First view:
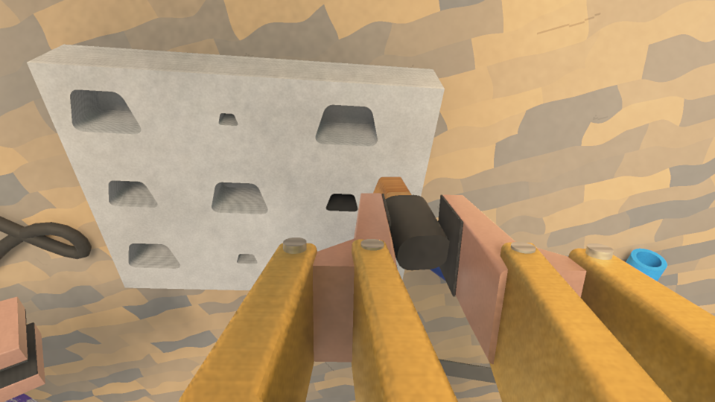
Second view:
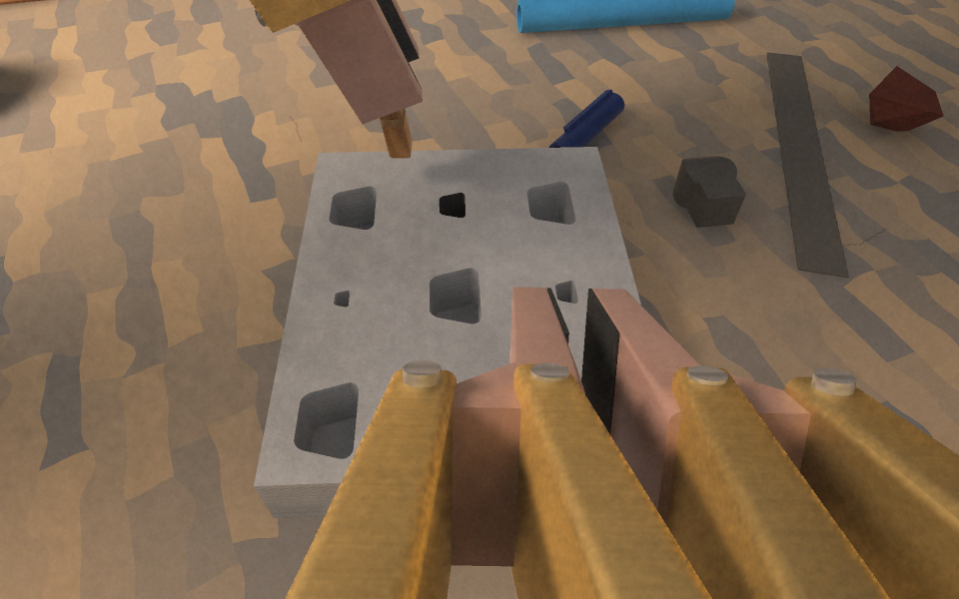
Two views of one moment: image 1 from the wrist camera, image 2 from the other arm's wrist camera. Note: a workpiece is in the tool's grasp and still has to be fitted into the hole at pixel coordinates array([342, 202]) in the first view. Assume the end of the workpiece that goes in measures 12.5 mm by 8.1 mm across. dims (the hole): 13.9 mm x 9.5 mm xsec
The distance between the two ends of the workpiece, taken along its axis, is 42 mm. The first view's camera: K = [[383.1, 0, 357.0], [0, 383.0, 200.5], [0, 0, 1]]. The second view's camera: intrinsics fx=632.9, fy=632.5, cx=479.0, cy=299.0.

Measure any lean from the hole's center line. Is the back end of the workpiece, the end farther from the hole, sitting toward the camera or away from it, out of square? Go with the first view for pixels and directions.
Toward the camera

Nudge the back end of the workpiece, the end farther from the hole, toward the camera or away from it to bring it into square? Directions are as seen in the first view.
Away from it

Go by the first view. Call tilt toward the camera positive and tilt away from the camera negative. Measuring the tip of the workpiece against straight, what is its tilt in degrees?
-7°

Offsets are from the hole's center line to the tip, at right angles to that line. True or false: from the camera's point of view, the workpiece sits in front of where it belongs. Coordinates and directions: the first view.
True

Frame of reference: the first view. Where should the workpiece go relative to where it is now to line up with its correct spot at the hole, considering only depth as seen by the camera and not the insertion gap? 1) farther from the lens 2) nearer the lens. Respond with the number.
1

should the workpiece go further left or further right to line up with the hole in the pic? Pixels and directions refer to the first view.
further left

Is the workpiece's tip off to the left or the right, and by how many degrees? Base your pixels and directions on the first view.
The left, 8°

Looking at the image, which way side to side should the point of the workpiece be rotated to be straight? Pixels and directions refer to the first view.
Right
